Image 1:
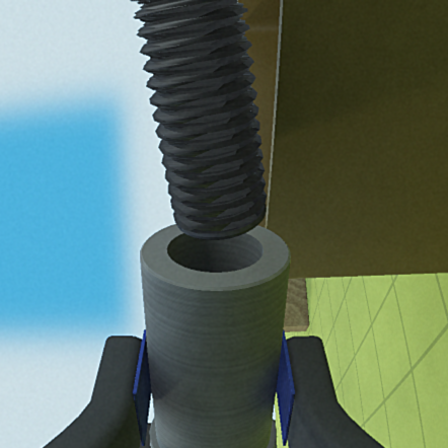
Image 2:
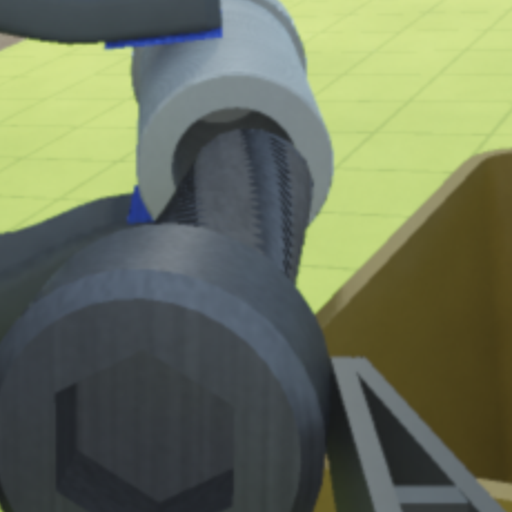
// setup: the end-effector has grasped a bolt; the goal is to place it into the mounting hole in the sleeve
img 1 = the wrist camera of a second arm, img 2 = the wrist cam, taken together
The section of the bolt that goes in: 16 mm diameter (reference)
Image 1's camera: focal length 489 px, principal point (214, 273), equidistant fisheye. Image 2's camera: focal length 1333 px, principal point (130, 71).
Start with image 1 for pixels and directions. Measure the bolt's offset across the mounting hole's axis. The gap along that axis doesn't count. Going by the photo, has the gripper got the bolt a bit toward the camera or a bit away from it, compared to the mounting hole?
A bit away from the camera, 1.6 mm.
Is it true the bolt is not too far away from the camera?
No
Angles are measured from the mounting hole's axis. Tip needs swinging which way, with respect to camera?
Toward the camera.
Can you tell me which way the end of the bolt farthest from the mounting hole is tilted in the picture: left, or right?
Left
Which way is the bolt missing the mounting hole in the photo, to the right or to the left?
It's missing it to the right.
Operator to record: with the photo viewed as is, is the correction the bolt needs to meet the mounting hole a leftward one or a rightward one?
Leftward
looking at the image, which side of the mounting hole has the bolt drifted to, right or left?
right
